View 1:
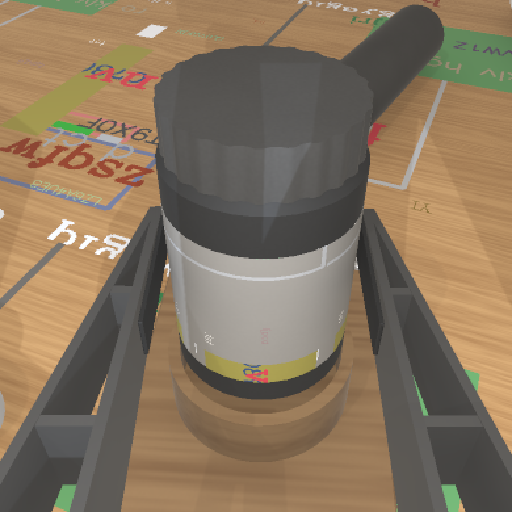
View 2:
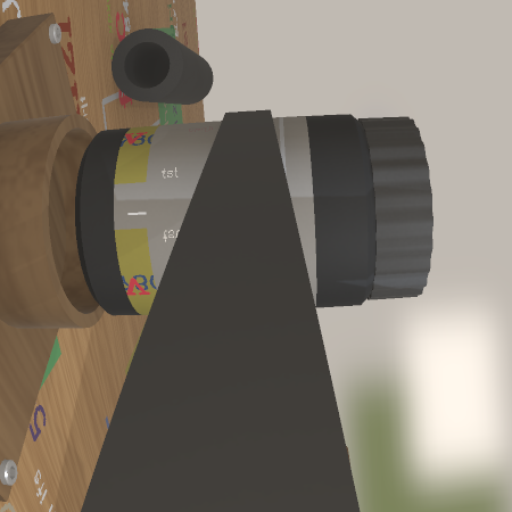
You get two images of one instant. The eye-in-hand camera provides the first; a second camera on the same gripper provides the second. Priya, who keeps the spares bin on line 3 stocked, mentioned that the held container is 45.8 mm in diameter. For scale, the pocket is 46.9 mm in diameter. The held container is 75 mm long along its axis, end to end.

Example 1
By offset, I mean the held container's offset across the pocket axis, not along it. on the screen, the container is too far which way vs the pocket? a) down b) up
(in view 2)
a
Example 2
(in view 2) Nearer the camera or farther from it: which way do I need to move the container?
Farther from it.
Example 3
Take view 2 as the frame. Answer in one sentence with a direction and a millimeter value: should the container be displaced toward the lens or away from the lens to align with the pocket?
It should be displaced 1.0 mm away from the lens.
